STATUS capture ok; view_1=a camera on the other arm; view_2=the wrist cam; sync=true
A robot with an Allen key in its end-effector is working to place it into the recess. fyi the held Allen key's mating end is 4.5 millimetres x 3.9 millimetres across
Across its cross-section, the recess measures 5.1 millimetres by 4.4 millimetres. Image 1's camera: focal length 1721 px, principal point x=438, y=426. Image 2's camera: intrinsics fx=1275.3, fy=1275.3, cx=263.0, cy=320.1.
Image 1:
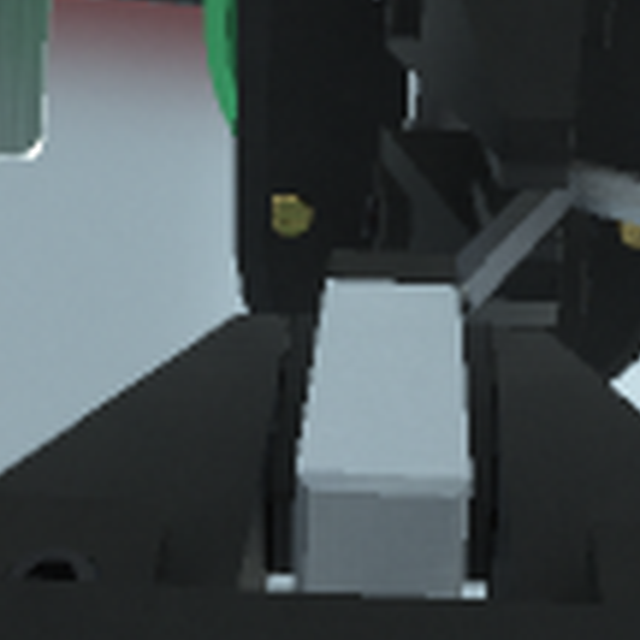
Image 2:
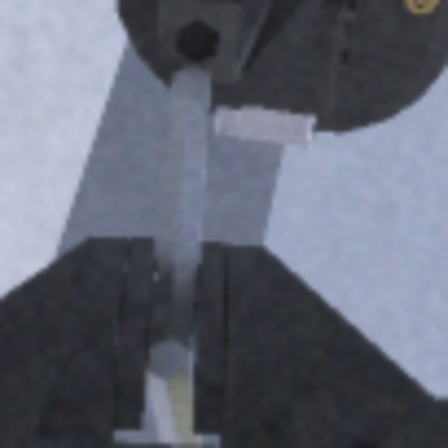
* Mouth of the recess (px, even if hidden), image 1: x=391, y=307
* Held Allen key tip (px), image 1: x=445, y=302
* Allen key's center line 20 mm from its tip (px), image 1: x=516, y=230
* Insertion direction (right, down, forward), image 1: [0.01, 0.39, -0.92]
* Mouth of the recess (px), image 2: x=197, y=41
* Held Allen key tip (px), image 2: x=192, y=79
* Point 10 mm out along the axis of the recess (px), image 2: x=195, y=86
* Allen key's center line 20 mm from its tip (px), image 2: x=181, y=225
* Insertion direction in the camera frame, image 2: [-0.02, -0.62, 0.79]
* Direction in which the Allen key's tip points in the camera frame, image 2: [0.02, -0.83, 0.56]
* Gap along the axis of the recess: 0.7 mm
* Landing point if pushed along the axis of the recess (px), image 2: x=192, y=75
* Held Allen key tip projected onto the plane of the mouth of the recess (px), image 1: x=445, y=306
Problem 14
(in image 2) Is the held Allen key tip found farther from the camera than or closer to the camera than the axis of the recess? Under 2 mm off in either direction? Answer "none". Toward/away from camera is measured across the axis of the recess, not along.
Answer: Farther
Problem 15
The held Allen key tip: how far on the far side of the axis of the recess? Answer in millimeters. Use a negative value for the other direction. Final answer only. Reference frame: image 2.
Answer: +4.0
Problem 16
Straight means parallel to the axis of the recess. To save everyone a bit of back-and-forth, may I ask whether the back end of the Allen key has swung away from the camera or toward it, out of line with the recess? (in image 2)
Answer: Away
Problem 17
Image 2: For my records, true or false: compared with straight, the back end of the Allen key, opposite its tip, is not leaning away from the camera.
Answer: False
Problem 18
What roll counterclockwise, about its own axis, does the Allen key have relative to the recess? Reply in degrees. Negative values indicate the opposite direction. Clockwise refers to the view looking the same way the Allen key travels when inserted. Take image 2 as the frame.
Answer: +7.0
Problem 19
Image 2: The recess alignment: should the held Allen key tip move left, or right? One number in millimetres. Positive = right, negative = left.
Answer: +0.4
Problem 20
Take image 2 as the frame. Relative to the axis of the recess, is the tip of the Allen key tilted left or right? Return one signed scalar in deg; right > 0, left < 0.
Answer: +1.1
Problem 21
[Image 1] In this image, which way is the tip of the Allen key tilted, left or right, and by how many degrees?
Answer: Left, 18.2 degrees
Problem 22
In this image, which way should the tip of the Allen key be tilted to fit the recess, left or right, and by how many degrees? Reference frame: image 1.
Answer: Right, 18.2 degrees
